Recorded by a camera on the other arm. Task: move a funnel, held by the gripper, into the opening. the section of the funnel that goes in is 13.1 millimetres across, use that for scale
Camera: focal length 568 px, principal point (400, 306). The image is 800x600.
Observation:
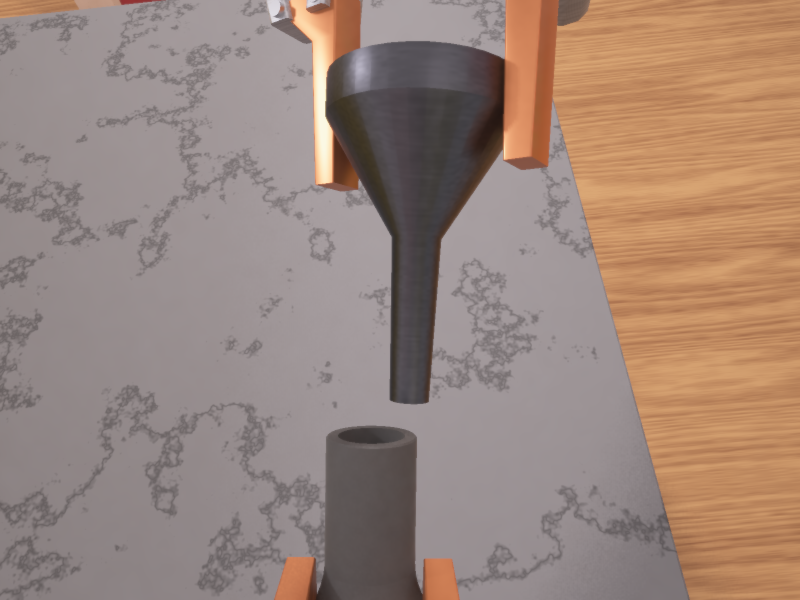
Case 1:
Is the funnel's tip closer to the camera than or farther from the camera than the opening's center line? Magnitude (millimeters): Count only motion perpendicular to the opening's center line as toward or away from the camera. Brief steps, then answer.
Tip at (409, 400), opening at (371, 435)
Gap along the axis ≈ 6.1 mm
Pushed straight in, it lands at (408, 423)
Its miss has a component of 12.4 px farther from the camera
Scale that way ≈ 0.9 px/mm
Offset = 12.4 / 0.9 = 13.8 mm
So: 13.8 mm farther

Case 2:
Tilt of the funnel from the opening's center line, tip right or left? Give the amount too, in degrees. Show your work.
Tip at (409, 400)
50 mm back along its center line: (417, 211)
If it were straight, that would be at (411, 211)
The difference has a component of 5.8 px right
At about 3.79 px/mm, that's 5.8 / 3.79 = 1.5 mm
Its back end leans asin(1.5 / 50) = 2° that way, so its tip points left
So: 2° left

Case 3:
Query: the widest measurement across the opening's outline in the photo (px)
67

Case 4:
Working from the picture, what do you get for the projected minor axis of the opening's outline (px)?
16

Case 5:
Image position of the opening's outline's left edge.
(338, 434)

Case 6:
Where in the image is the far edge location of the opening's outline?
(372, 427)

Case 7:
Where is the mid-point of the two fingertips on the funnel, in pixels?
(421, 176)

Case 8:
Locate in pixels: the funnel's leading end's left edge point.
(389, 399)

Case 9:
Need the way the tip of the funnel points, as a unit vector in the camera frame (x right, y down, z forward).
[-0.05, 1.00, 0.02]

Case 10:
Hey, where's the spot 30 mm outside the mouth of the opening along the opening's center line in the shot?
(373, 310)

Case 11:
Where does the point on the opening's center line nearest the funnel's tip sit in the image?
(372, 410)
